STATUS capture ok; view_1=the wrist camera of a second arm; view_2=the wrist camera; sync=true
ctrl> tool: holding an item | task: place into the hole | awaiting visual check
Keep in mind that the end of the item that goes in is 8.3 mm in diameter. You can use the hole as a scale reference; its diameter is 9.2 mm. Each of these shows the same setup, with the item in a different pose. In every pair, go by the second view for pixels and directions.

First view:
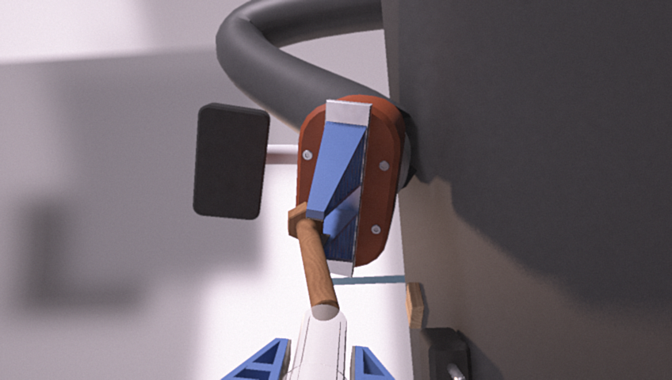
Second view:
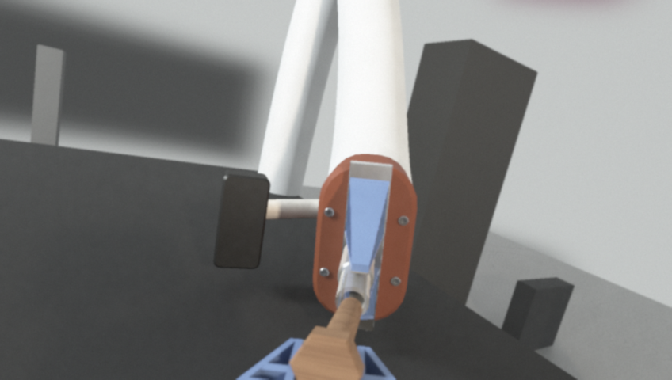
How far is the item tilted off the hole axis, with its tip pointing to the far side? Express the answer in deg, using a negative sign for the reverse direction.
15
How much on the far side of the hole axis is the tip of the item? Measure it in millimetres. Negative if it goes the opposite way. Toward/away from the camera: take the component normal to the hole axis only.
0.1
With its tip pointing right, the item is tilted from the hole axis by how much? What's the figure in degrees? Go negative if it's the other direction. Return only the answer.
4
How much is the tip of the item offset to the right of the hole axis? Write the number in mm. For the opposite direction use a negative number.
-0.1

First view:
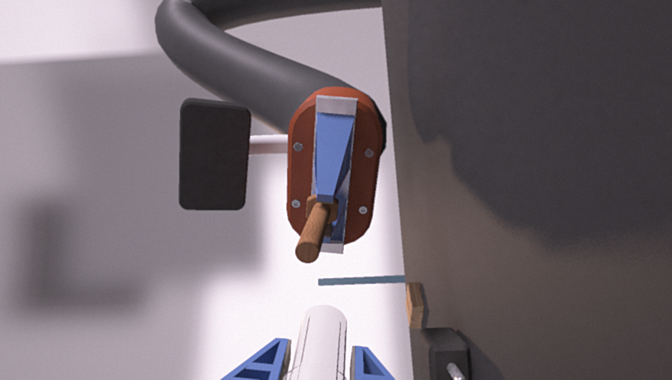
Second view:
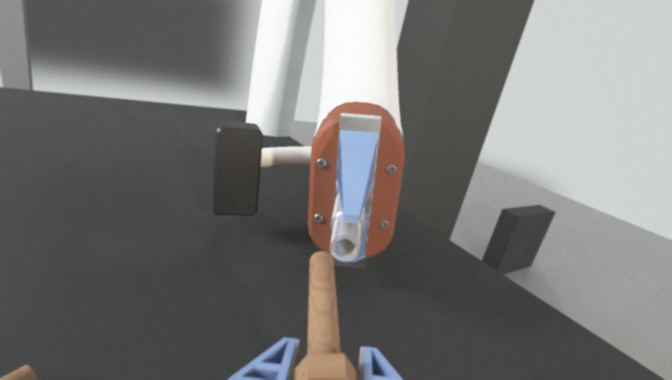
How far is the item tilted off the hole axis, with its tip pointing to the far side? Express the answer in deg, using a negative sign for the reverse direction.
-1
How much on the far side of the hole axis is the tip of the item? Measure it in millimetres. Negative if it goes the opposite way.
-7.7
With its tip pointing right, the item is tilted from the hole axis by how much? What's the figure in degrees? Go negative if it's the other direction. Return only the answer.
-8
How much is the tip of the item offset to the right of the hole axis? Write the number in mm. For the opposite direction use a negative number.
-8.0

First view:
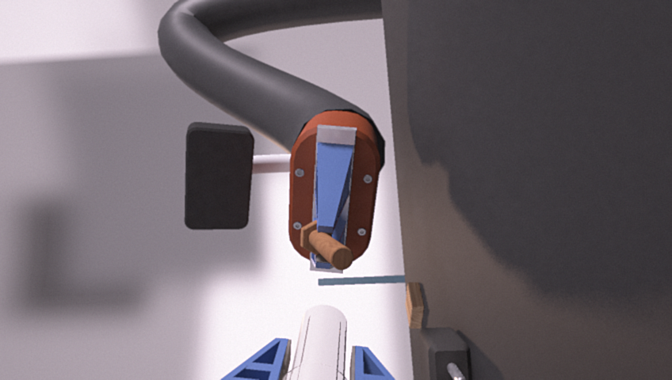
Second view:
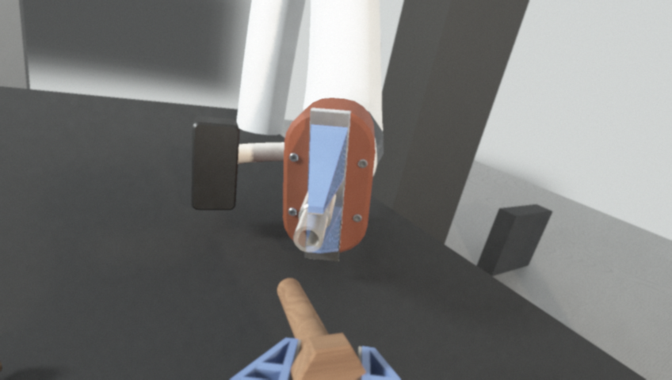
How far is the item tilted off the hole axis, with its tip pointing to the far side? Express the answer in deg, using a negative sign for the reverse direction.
21
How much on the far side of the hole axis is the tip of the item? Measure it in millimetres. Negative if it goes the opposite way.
4.1
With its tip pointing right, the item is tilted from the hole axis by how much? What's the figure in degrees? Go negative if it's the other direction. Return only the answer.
-17
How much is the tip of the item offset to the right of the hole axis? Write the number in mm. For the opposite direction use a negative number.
-1.4

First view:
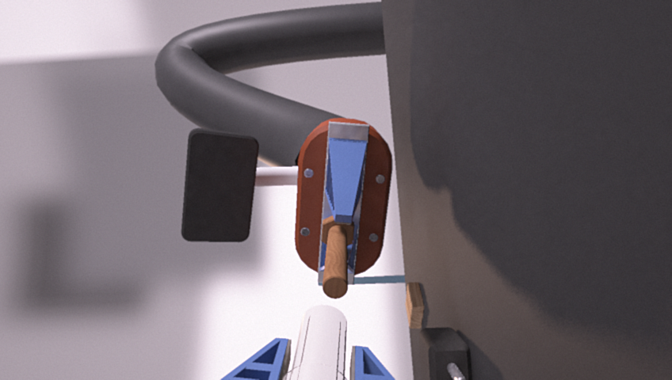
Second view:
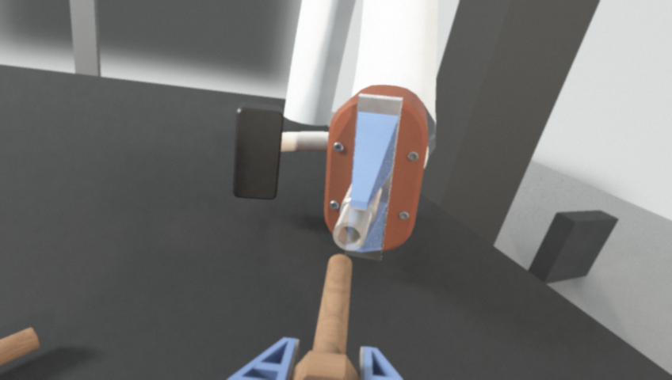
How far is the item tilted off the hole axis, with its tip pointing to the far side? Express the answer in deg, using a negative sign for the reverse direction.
3
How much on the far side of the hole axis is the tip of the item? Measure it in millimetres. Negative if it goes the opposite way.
2.0
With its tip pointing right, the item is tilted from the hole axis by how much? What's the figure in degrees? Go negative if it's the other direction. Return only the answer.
-7
